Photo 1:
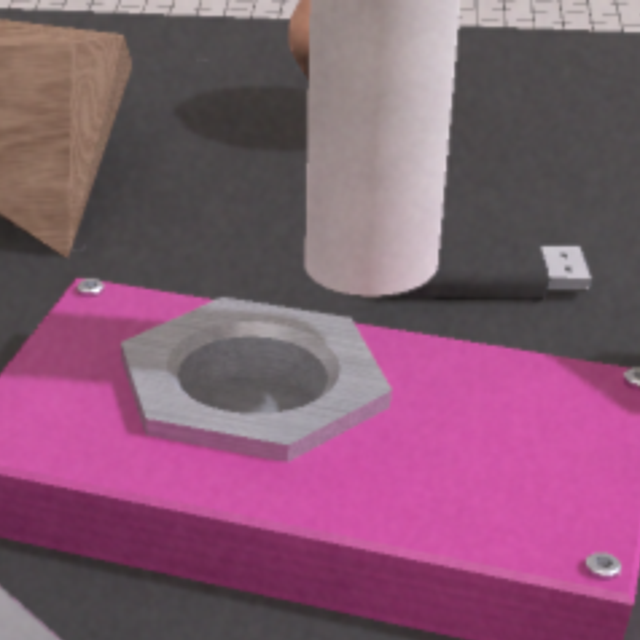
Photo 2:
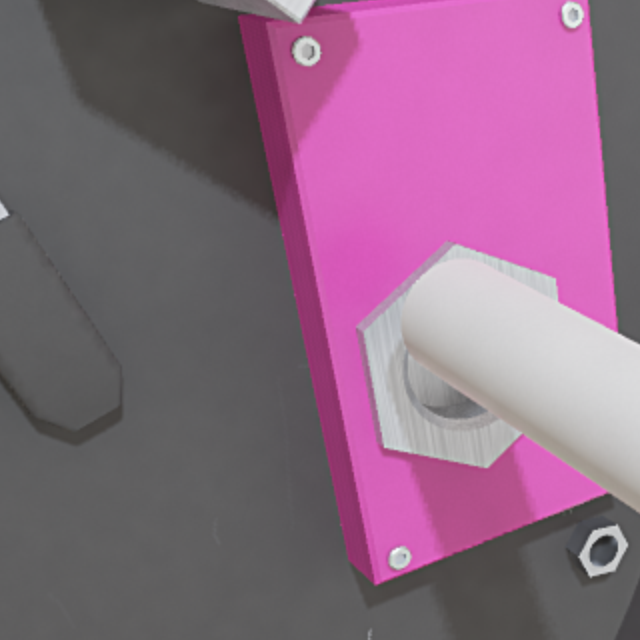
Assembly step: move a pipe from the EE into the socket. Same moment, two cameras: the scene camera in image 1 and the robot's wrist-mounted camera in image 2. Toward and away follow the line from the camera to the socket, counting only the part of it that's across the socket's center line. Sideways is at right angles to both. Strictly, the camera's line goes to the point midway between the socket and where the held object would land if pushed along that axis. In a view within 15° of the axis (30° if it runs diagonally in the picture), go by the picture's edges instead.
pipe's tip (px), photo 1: (371, 263)
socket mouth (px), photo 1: (253, 365)
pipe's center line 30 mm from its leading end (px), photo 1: (379, 91)
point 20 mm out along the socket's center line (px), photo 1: (257, 264)
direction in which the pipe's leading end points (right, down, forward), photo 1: [0.07, 0.74, 0.67]
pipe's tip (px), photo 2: (456, 316)
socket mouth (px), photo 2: (472, 360)
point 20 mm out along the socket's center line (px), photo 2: (521, 388)
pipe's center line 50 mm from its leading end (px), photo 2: (607, 406)
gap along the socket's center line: 1.79 cm
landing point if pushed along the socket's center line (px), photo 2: (413, 294)
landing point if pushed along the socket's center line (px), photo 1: (361, 352)
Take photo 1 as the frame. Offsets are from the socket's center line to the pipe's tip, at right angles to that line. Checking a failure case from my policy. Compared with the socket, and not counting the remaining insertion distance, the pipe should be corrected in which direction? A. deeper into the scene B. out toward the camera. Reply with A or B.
B
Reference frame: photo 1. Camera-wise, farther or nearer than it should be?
Farther
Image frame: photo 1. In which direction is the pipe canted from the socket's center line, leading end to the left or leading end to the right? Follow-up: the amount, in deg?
right, 3 degrees
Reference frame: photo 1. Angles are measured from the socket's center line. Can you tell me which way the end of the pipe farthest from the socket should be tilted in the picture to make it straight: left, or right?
Right
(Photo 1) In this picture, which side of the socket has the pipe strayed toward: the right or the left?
It has strayed toward the right.
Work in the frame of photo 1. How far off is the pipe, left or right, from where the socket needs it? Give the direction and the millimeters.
19.3 mm right
